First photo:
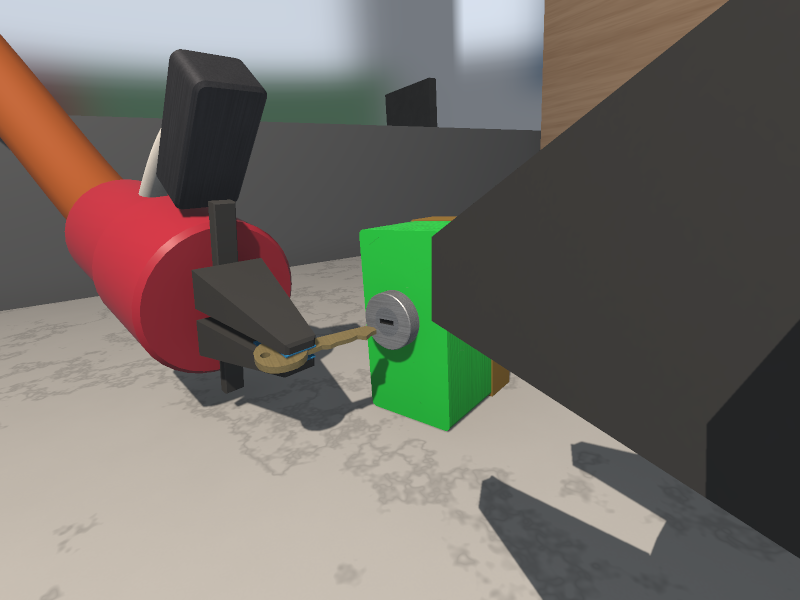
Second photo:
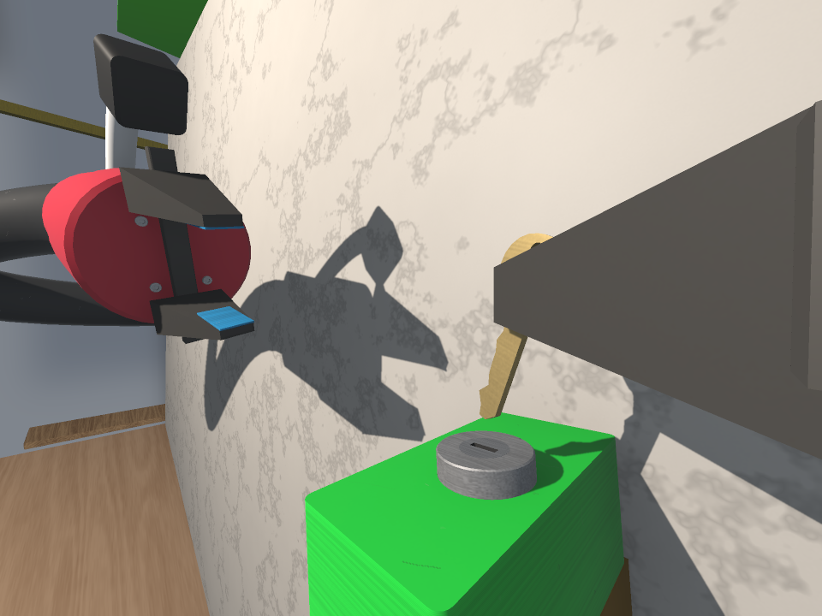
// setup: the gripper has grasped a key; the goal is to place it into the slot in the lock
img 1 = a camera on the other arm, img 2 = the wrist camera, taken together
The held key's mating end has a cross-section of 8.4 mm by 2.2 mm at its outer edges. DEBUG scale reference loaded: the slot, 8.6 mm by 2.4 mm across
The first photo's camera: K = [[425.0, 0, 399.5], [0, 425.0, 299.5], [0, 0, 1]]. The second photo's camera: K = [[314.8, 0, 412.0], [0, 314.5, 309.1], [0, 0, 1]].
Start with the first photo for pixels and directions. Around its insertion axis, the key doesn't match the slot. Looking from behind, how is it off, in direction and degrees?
Clockwise by 13°

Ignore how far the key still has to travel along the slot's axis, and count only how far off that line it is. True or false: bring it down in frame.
False

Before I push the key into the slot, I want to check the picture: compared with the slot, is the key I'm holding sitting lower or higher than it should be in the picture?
lower

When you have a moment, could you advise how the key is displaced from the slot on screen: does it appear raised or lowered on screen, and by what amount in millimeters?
Lowered, 1.6 mm

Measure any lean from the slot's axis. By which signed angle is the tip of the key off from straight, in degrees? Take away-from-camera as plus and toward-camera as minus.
-21°

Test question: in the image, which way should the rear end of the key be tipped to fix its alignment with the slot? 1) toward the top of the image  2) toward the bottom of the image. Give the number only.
2
